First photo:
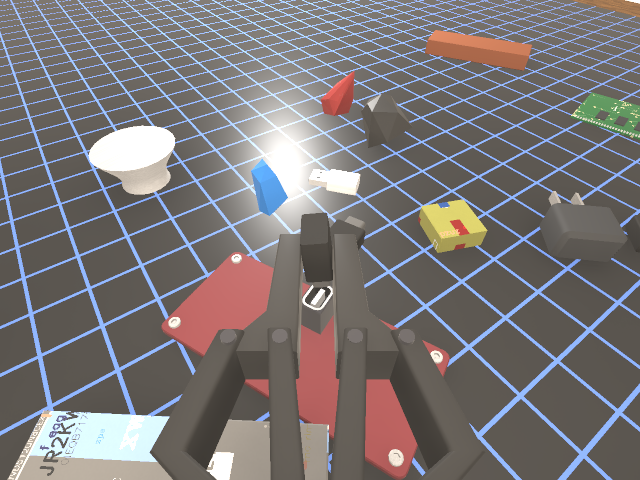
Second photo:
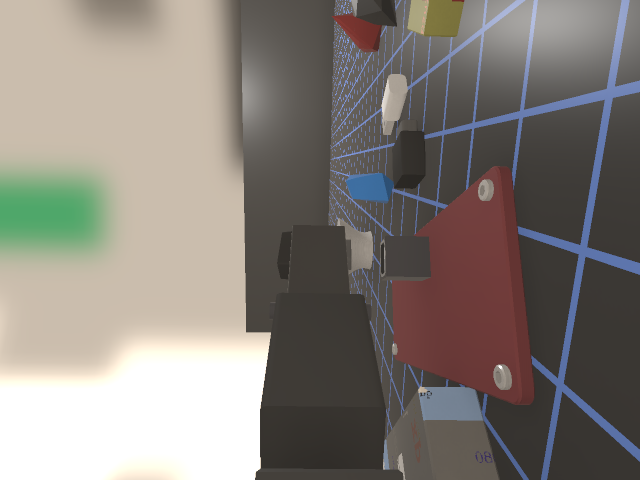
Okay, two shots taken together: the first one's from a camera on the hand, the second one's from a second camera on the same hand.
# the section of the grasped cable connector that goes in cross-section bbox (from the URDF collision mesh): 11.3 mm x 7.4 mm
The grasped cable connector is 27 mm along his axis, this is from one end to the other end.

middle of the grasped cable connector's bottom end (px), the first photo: x=321, y=277
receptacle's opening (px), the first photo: x=318, y=295
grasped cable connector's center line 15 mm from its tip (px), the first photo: x=317, y=251
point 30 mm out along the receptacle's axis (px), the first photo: x=318, y=249
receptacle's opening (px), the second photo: x=382, y=258
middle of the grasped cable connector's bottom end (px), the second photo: x=351, y=254
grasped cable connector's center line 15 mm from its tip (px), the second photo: x=312, y=254
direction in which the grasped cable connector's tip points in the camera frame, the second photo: [1.00, -0.01, -0.09]
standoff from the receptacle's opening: 12.4 mm
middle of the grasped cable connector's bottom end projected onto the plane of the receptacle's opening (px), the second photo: x=383, y=255
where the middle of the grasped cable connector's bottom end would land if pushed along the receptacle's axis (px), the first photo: x=321, y=294
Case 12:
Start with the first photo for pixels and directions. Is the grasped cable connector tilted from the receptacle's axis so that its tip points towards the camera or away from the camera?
towards
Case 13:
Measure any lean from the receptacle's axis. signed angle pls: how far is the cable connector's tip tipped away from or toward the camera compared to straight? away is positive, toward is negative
-3°
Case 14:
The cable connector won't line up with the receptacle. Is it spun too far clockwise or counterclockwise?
It's spun 31° too far counterclockwise.
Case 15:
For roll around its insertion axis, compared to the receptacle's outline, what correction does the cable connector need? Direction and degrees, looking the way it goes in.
Clockwise 31°
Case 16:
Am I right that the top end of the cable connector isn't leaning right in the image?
Yes
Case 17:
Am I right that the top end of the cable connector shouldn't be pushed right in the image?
No
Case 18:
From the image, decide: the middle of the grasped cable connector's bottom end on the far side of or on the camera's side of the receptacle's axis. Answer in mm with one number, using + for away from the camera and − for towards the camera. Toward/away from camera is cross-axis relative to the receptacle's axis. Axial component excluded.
0.6
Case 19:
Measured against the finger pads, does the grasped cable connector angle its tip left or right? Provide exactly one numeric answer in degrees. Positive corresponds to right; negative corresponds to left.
6
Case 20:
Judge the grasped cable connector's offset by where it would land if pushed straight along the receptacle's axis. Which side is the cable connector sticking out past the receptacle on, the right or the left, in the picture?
right
